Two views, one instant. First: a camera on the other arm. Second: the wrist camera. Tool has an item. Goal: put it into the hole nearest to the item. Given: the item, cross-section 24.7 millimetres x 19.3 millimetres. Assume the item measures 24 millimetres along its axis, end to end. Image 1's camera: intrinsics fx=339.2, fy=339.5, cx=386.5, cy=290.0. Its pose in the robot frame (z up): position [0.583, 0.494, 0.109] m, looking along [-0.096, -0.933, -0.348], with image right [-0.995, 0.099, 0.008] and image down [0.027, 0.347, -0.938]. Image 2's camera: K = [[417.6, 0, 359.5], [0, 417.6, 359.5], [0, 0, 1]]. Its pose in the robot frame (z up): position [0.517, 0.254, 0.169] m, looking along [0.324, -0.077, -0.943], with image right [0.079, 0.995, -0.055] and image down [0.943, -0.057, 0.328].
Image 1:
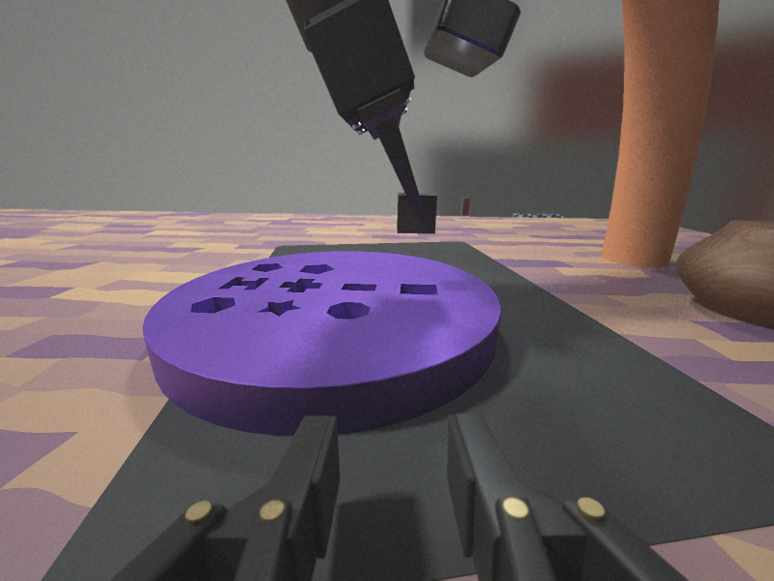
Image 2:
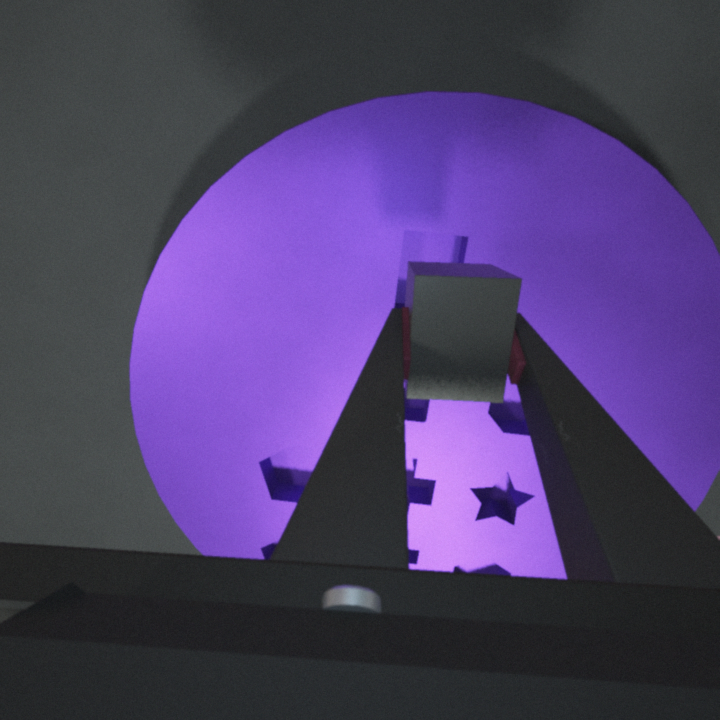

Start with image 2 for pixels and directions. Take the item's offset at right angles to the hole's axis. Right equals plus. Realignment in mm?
0.7 mm

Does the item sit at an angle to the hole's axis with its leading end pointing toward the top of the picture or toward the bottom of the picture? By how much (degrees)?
0 degrees

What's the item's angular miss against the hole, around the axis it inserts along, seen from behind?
4 degrees counterclockwise

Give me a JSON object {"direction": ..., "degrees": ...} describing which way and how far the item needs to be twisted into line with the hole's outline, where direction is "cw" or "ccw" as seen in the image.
{"direction": "cw", "degrees": 4}

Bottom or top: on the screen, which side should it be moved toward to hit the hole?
top

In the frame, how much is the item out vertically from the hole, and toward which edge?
4.1 mm, toward the bottom edge
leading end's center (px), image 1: (415,230)
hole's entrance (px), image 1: (418,289)
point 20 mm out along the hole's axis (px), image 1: (419,262)
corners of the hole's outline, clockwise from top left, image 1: (401,283), (436,284), (438,295), (399,293)
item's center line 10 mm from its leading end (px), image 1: (415,215)
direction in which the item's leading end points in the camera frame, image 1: [-0.01, 0.94, 0.35]
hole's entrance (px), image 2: (430,274)
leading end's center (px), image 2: (444,313)
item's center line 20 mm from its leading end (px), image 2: (457,336)
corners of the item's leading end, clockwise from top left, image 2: (407,261), (490,263), (477,362), (401,359)
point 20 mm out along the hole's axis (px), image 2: (437,283)
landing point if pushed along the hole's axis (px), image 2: (427,286)
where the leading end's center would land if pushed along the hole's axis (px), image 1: (413,288)

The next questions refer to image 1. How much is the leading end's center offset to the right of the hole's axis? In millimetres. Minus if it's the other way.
-4.1
